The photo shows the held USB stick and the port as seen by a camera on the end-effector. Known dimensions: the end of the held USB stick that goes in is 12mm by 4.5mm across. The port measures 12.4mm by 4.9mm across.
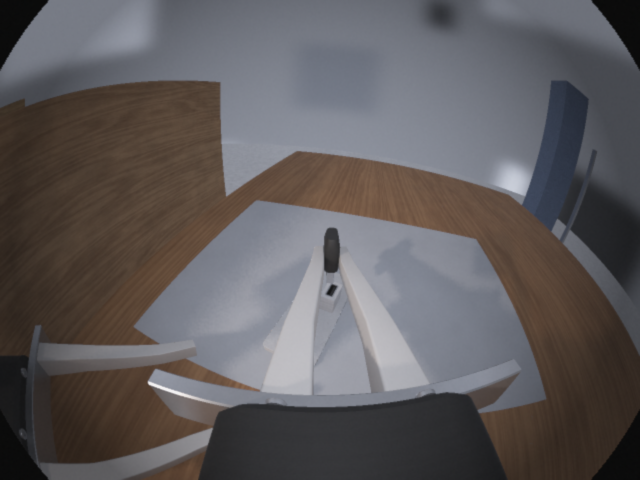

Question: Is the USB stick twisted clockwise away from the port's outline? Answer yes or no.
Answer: No
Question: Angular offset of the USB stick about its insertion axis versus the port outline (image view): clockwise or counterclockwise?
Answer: counterclockwise
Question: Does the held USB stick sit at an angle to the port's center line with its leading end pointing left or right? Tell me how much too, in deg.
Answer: right, 3°
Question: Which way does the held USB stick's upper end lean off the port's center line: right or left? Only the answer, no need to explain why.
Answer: left
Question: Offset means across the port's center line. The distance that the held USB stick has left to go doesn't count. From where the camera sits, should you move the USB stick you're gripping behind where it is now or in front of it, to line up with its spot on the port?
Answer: Behind
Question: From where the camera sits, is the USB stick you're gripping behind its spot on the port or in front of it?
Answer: In front
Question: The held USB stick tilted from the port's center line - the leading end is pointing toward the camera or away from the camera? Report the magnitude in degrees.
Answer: away, 2°
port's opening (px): (331, 290)
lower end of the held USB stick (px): (329, 277)
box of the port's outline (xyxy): [325, 284, 337, 296]
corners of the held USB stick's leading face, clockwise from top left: (326, 271), (332, 271), (333, 283), (326, 283)
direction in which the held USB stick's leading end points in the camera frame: [-0.02, 0.82, 0.58]
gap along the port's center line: 20.6 mm
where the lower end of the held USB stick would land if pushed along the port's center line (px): (326, 297)
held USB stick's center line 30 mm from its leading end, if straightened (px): (334, 240)
